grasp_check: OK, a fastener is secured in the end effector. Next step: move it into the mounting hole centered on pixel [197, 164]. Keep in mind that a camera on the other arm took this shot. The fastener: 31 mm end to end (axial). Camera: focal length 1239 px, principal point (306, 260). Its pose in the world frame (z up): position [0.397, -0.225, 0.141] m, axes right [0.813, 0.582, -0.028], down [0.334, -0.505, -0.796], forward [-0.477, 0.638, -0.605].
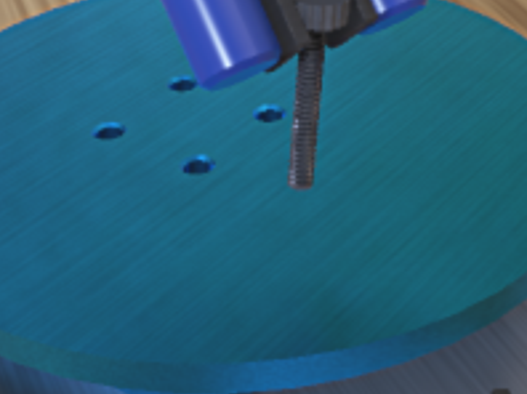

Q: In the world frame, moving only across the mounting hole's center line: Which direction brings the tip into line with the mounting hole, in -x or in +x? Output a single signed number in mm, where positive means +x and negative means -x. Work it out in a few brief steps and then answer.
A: Move right ≈ -16.5 mm, along [0.77, 0.64, 0.00]
Move away from the camera ≈ 25.9 mm, along [-0.64, 0.77, 0.00]
x: -16.5 × 0.77 + 25.9 × -0.64 = -29.3 mm
Final answer: -29.3
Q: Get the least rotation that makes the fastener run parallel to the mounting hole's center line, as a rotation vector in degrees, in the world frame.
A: [5, -3, 0]
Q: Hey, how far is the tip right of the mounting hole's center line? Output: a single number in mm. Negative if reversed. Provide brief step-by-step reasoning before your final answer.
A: Tip at (300, 184), mounting hole at (197, 164)
Gap along the axis ≈ 11.8 mm
Pushed straight in, it lands at (302, 246)
Its miss has a component of 99.3 px right
Scale that way ≈ 6.02 px/mm
Offset = 99.3 / 6.02 = 16.5 mm
Final answer: 16.5
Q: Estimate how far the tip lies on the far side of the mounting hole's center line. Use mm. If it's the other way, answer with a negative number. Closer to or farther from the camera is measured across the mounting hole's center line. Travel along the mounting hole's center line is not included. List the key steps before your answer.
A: Tip at (300, 184), mounting hole at (197, 164)
Gap along the axis ≈ 11.8 mm
Pushed straight in, it lands at (302, 246)
Its miss has a component of 88.3 px towards the camera
Scale that way ≈ 3.4 px/mm
Offset = 88.3 / 3.4 = 26.0 mm
Final answer: -26.0
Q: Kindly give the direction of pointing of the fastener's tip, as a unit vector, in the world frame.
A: [-0.06, -0.09, -0.99]
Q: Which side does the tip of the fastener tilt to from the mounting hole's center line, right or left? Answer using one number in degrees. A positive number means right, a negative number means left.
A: -6
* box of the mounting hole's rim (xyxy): [182, 157, 211, 172]
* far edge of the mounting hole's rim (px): (197, 157)
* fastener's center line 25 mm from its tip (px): (313, 33)
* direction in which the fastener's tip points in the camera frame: [-0.08, 0.82, 0.57]
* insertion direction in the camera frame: [0.03, 0.80, 0.60]
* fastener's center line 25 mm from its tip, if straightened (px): (294, 36)
